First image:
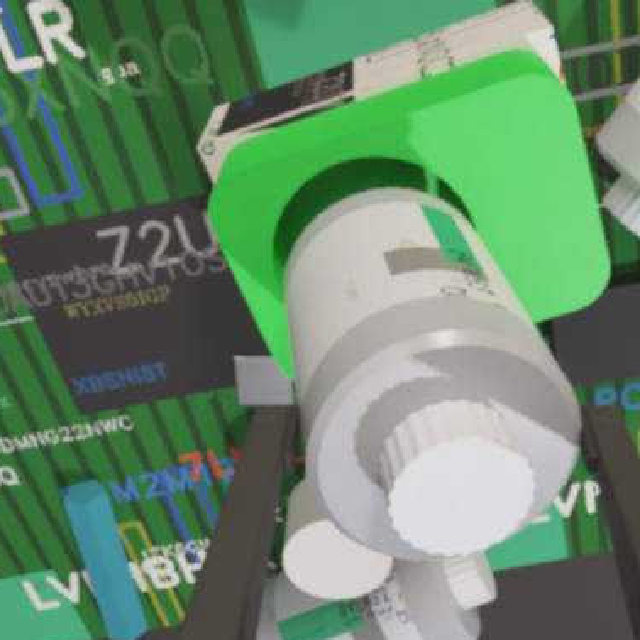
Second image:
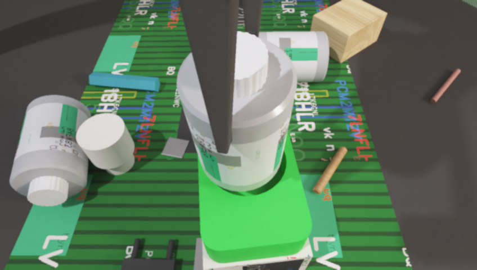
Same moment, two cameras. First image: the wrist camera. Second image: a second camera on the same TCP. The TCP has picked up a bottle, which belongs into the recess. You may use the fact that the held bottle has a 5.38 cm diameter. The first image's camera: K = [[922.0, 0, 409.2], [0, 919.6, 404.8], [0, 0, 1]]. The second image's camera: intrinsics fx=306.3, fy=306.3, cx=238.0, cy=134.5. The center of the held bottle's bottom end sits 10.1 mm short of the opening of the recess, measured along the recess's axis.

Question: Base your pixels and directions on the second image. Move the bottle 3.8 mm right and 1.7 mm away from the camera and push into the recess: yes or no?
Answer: No. Tilt the bottle's rear end 7° away from the camera, pivoting on its leading end. Then make that move, and slide it straight in.
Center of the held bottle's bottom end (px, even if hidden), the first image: (386, 285)
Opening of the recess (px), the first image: (376, 257)
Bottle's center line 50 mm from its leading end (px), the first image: (421, 382)
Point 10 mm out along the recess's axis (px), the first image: (376, 273)
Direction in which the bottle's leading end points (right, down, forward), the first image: [-0.17, -0.53, 0.83]
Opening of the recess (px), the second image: (246, 159)
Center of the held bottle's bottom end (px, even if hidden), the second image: (240, 153)
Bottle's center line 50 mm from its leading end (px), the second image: (238, 111)
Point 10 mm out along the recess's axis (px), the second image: (246, 151)
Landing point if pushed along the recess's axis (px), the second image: (241, 161)
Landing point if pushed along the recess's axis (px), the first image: (385, 268)
